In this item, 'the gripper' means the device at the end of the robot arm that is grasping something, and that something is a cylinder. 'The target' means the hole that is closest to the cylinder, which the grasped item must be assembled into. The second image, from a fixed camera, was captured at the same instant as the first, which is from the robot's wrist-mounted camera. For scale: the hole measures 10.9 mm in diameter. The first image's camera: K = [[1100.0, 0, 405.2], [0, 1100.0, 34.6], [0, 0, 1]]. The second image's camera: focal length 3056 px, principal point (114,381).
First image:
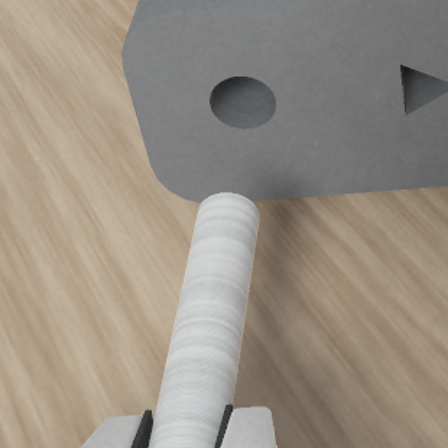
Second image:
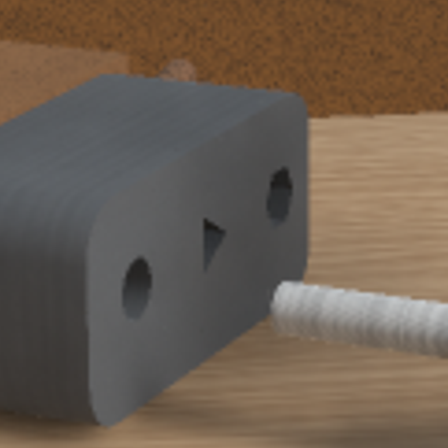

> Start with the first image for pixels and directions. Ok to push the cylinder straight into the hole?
Yes. It's lined up and straight, so guide it straight in.
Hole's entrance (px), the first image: (243,103)
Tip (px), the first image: (228,215)
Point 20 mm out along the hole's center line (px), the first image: (228,185)
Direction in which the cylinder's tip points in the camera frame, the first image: [-0.01, -0.56, 0.83]
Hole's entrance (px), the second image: (136,289)
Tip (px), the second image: (282,308)
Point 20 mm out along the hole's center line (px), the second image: (244,304)
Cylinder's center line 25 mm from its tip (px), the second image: (423,328)
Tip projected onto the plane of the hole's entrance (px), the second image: (138,288)
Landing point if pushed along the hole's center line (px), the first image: (247,102)
